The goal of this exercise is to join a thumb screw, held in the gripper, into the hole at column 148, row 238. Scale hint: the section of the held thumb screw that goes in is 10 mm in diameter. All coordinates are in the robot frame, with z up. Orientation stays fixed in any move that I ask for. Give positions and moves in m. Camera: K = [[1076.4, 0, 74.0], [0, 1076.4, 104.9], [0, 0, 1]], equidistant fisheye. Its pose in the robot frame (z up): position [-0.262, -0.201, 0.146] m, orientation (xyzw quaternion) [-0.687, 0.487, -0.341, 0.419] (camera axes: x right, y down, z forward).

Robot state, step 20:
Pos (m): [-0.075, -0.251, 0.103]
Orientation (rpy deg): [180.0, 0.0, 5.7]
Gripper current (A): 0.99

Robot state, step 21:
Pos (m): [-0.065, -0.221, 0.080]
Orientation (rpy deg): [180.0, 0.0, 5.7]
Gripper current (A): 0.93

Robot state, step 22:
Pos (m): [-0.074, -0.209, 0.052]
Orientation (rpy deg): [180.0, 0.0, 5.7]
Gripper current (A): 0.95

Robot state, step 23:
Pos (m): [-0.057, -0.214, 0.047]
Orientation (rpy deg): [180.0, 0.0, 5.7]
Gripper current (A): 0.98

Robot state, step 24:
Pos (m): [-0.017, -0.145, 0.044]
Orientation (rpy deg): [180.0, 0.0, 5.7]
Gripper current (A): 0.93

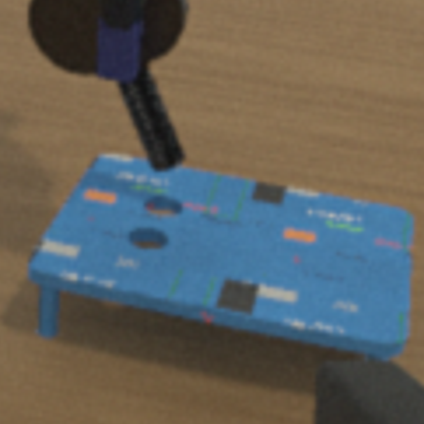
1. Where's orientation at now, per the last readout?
[180.0, 0.0, 5.7]

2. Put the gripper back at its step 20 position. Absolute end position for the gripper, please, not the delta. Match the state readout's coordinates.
[-0.075, -0.251, 0.103]

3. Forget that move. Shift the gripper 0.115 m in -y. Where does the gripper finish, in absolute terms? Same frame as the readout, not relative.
[-0.017, -0.260, 0.044]
